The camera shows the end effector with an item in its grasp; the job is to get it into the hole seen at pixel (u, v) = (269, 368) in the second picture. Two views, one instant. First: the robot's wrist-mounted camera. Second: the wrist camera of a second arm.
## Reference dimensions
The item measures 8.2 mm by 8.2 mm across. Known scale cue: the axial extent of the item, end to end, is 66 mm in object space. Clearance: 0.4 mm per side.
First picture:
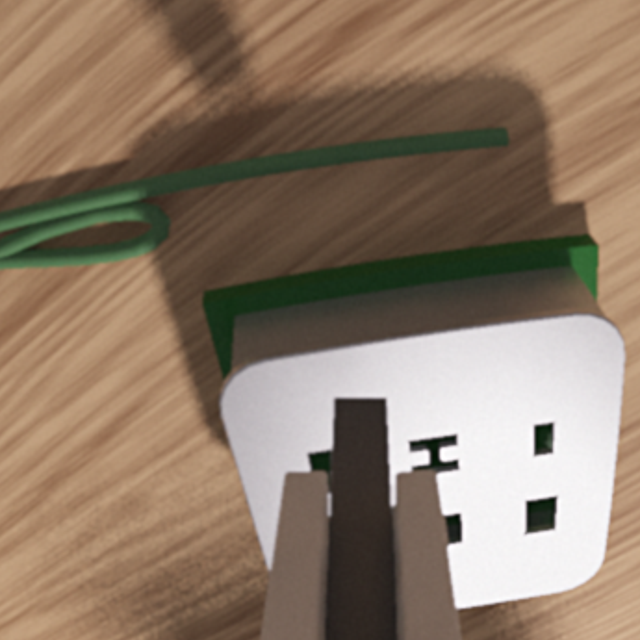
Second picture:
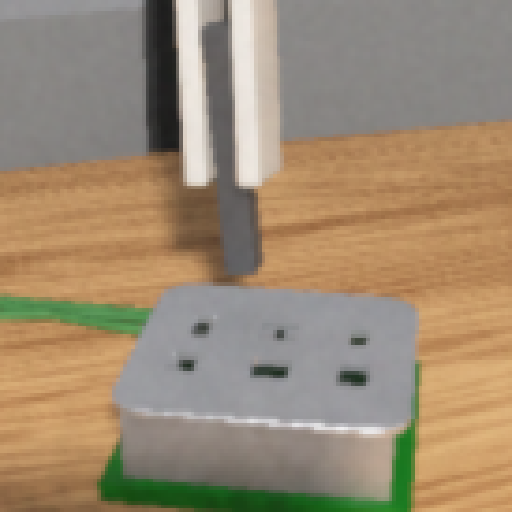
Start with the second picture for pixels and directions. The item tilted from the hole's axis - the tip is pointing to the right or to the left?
Right

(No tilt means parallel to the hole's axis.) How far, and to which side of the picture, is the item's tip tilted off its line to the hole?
5° to the right

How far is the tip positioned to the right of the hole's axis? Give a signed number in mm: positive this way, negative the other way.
-6.4

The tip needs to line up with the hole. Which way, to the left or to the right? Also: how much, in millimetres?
6.4 mm right

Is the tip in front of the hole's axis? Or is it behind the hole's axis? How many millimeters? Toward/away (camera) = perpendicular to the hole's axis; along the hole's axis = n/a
37.9 mm behind

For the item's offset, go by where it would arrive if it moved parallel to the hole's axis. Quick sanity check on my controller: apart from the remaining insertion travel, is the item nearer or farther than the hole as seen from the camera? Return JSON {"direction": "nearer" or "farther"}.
{"direction": "farther"}

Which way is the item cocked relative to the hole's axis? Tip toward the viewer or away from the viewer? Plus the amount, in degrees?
0°
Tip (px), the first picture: (360, 417)
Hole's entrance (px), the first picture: (440, 531)
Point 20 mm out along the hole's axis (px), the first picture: (458, 611)
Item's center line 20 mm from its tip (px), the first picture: (361, 508)
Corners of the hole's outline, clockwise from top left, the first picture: (416, 518), (462, 511), (464, 543), (419, 550)
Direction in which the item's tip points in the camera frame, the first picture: [0.05, -0.72, 0.70]
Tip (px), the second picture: (244, 268)
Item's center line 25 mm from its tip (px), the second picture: (235, 180)
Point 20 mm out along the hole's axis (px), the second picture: (270, 292)
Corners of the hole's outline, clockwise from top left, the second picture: (253, 357), (290, 360), (286, 378), (248, 375)
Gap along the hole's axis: 8.8 mm
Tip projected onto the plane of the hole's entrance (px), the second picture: (244, 298)
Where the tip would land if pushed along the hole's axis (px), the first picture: (355, 384)

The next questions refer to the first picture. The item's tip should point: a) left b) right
a
